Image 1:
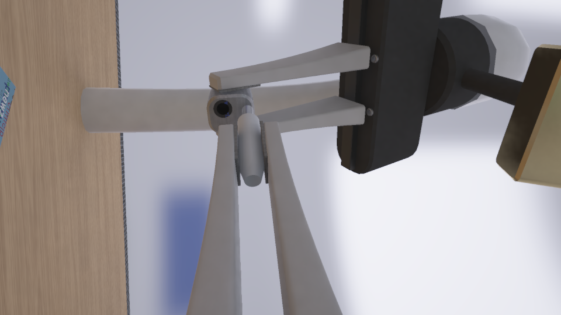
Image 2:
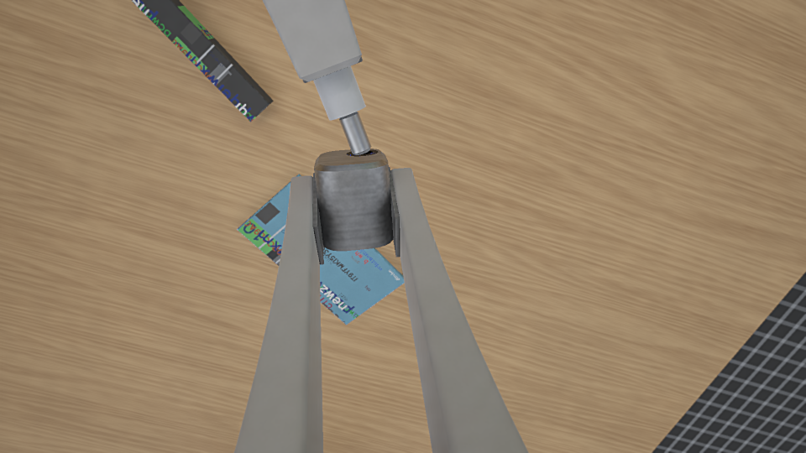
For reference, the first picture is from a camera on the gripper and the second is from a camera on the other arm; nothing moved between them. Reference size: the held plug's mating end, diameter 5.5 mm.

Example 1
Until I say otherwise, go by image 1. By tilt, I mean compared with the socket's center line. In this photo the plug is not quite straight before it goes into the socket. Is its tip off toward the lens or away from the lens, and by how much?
Toward the lens, 17°
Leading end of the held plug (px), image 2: x=362, y=152
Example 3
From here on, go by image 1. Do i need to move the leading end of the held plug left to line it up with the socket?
Yes
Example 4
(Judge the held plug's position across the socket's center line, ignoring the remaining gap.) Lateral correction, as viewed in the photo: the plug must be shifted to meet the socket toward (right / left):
Left
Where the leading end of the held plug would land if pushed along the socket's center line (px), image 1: x=247, y=107
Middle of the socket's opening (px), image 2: x=362, y=152
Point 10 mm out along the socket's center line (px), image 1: x=222, y=115
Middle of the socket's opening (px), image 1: x=222, y=108
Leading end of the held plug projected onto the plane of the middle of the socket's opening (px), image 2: x=363, y=161
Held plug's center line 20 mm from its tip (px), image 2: x=334, y=79
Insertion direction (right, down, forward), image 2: [0.05, 0.94, 0.35]
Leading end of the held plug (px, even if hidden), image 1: x=247, y=108
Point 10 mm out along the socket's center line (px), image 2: x=359, y=118
